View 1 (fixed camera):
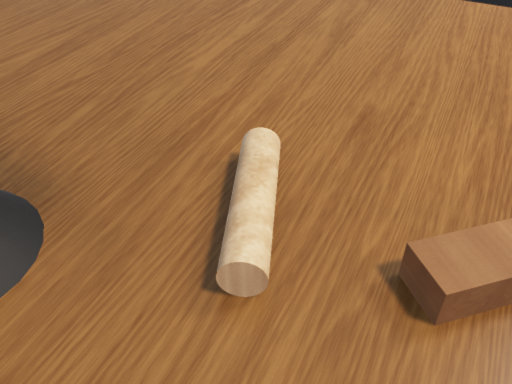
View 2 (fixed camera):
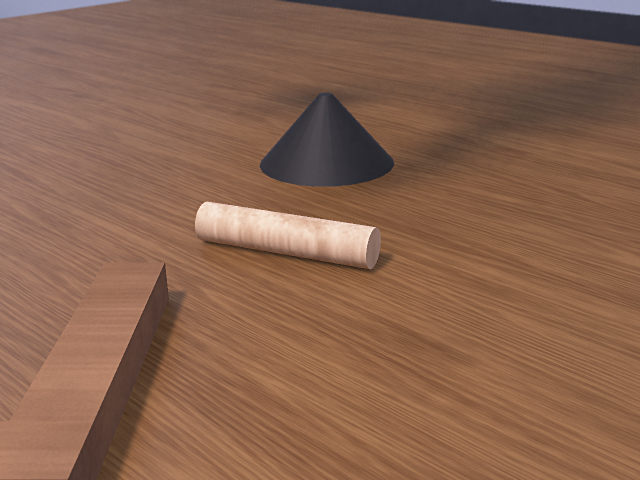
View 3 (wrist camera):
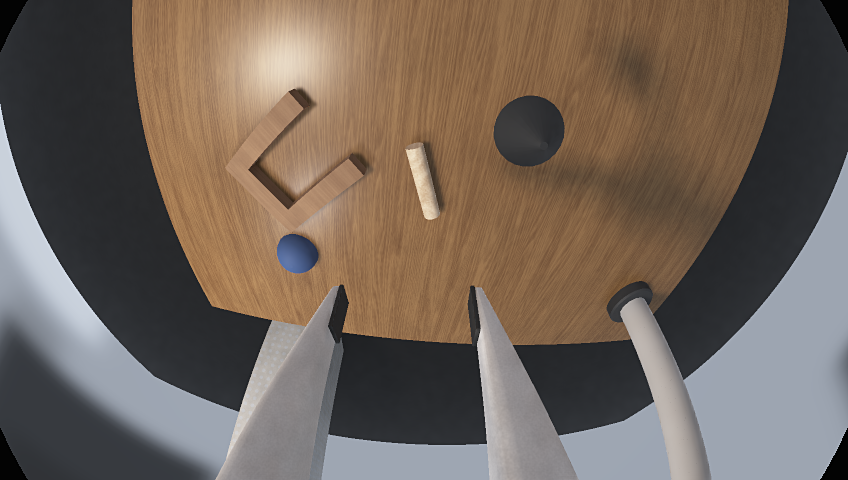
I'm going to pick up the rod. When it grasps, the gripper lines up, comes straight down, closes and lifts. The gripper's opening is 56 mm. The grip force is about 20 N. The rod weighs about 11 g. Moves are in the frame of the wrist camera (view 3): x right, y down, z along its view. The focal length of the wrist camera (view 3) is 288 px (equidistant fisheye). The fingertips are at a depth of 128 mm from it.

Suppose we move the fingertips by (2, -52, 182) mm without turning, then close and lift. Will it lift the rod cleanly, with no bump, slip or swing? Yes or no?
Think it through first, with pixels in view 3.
Open fingertips: (393, 215) and (444, 214)
Their height above the table: 5 mm
Way in: clear.
The fingers overlap it by 12 mm from their tips.
Width at the pads: 16 mm
Once gripped, the pads press on it head-on.
Weight: about 11 g
Center of mass: (423, 182), 38 mm horizontally from the middle of where it's gripped
The pads can hold that.
Answer: Yes

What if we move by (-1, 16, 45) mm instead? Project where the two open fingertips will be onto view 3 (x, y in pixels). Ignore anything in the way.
(364, 305) and (455, 306)

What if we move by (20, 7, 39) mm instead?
(397, 294) and (491, 293)

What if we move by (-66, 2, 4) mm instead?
(237, 289) and (329, 295)
